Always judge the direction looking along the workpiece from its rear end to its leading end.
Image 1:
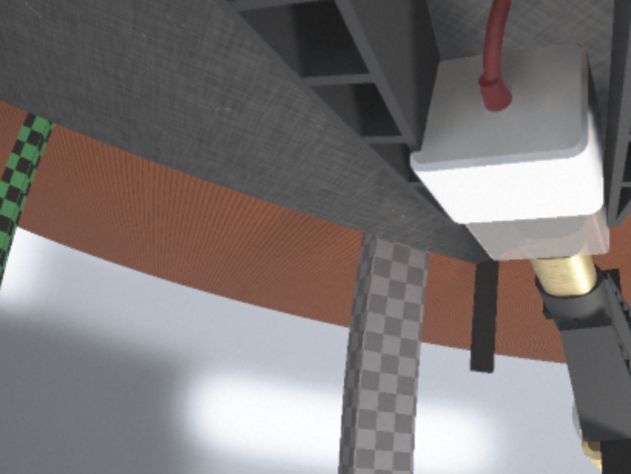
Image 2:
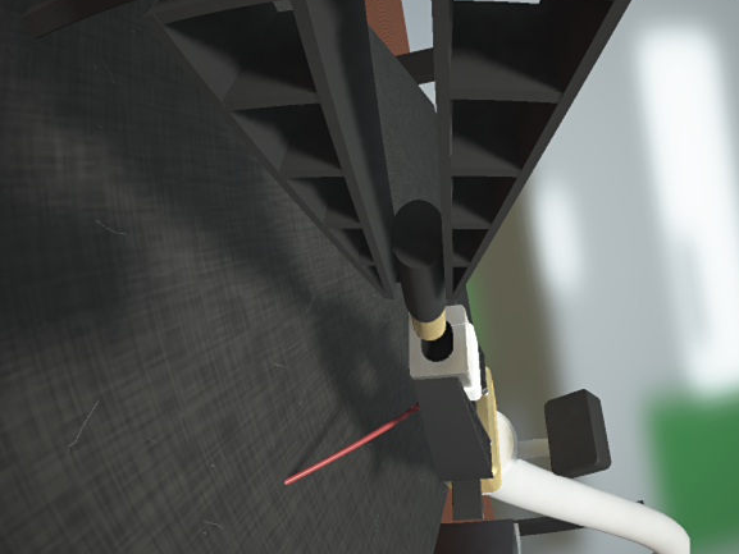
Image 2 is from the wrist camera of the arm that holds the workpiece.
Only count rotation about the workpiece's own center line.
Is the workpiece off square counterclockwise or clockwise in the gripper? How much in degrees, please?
Counterclockwise, 4°
